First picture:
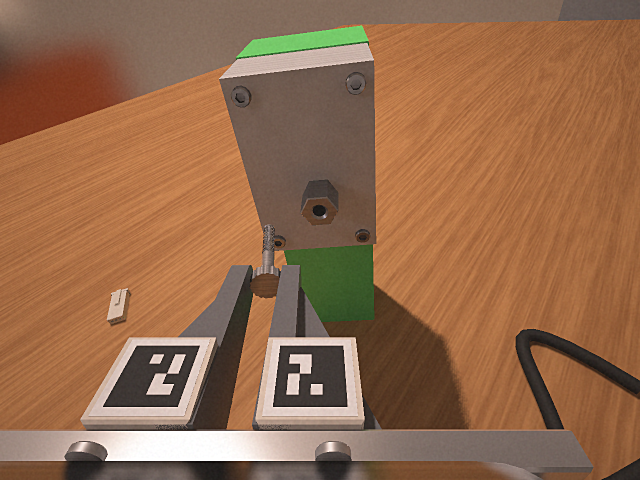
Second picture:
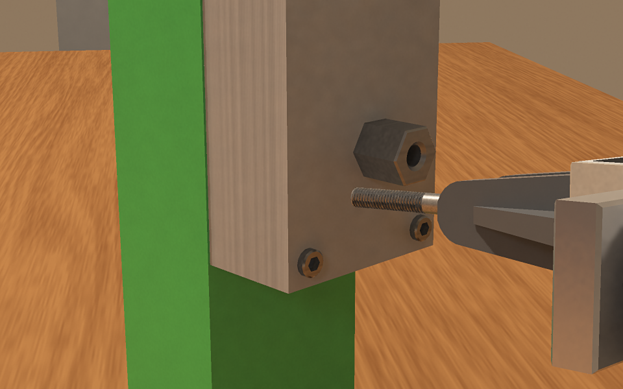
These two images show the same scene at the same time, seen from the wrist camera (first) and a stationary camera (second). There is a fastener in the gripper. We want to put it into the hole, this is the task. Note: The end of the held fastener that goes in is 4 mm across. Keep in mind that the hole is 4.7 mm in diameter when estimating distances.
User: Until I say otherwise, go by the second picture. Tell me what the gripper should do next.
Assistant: Swing the fastener's back end 8° down in the image and 6° toward the camera, pivoting on its leading end. Move the fastener 11 mm up in the image and 16 mm away from the camera. Then push it straight in.
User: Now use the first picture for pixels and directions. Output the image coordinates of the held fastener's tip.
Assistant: (269, 228)
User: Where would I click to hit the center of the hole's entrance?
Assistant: (319, 212)
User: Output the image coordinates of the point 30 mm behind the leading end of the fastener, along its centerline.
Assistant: (266, 283)
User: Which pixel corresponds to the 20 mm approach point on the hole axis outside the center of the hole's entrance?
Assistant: (317, 251)
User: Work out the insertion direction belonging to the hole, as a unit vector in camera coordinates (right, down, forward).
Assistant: [0.03, -0.64, 0.76]
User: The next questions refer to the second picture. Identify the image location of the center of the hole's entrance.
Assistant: (416, 156)
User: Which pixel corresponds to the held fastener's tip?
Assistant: (356, 197)
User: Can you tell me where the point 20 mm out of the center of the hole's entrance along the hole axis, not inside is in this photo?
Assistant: (495, 173)
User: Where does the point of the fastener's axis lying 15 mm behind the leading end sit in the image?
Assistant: (421, 202)
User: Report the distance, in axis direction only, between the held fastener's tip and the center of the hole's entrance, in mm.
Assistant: 1 mm
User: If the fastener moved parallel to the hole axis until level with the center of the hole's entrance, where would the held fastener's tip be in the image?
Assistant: (353, 196)
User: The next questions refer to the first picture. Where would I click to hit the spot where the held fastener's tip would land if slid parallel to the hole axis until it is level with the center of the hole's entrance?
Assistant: (269, 227)
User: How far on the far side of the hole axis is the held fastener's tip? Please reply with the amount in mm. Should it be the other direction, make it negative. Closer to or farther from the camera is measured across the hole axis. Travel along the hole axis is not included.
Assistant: 10
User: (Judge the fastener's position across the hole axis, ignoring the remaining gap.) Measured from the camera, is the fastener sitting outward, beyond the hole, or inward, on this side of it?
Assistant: Outward
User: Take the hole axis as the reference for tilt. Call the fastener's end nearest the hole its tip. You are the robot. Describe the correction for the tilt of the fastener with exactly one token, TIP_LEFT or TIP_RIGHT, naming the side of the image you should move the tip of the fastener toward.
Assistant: TIP_RIGHT
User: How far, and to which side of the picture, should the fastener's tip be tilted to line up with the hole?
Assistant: 6° to the right
